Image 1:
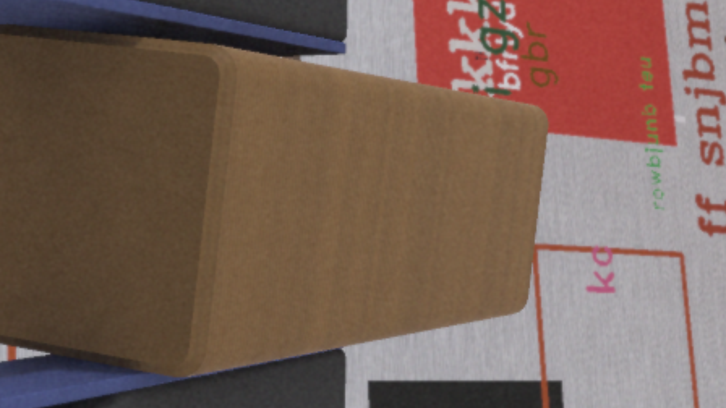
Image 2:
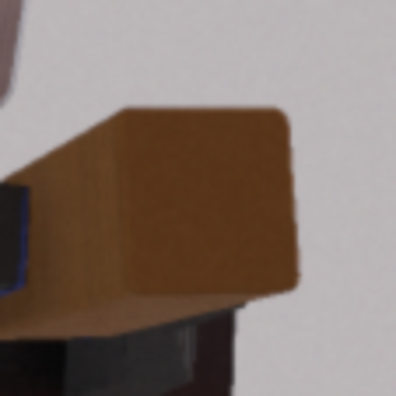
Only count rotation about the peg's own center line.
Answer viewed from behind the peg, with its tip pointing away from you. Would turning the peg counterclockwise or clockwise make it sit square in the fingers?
Counterclockwise
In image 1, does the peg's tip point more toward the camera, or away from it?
Away
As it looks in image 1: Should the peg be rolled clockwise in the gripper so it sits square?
No
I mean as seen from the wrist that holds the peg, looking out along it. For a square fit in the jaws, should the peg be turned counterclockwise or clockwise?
Counterclockwise
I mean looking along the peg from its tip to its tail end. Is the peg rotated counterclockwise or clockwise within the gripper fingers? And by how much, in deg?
Counterclockwise, 7°
